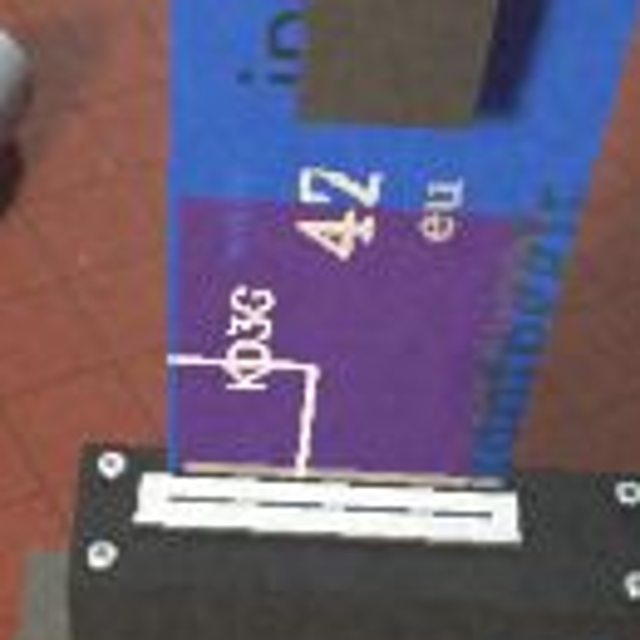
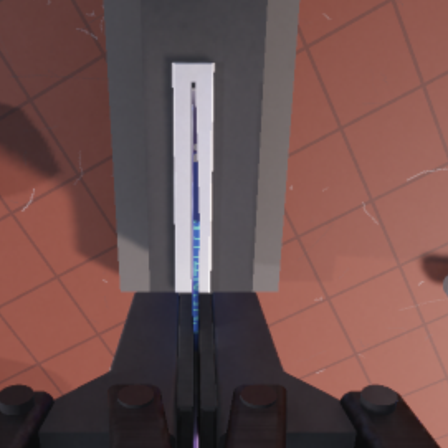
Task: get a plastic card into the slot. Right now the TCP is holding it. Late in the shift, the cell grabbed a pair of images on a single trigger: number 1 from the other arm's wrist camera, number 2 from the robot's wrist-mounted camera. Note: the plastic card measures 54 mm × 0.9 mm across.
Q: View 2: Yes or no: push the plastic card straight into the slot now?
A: Yes. It's lined up and straight, so slide it straight in.
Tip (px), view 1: (333, 478)
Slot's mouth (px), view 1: (328, 506)
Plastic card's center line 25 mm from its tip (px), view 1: (350, 363)
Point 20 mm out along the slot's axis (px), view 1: (341, 421)
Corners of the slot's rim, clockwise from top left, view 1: (170, 494), (486, 512), (487, 518), (170, 500)
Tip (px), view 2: (193, 196)
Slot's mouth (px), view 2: (193, 187)
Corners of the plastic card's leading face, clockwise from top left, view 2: (192, 94), (195, 94), (194, 284), (191, 284)
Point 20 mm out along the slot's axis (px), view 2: (193, 214)
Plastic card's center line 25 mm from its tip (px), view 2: (194, 233)
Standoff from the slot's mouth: 7 mm
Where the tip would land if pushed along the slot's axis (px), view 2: (193, 187)
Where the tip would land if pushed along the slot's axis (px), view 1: (329, 507)
